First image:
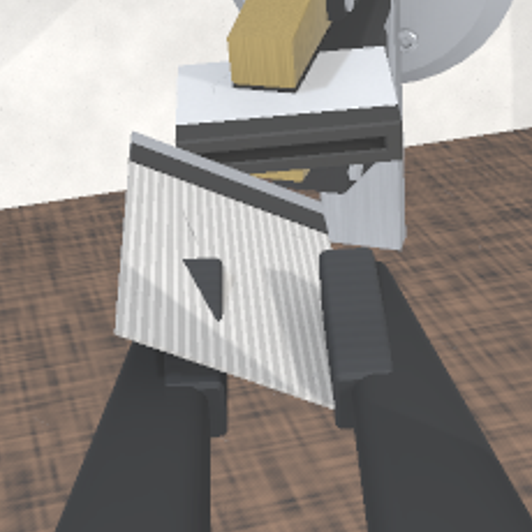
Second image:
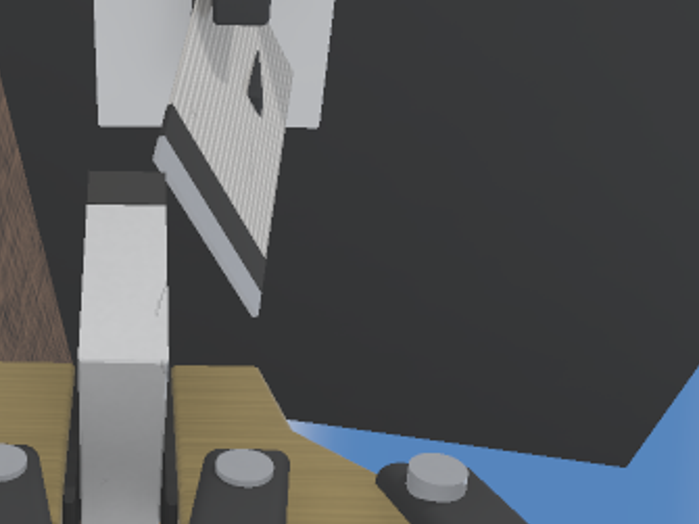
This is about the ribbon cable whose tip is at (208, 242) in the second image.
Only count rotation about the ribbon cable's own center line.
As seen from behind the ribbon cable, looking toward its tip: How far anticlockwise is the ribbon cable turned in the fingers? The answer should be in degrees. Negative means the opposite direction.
-27
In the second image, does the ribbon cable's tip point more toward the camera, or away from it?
toward
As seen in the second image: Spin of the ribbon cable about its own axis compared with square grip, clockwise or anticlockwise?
anticlockwise
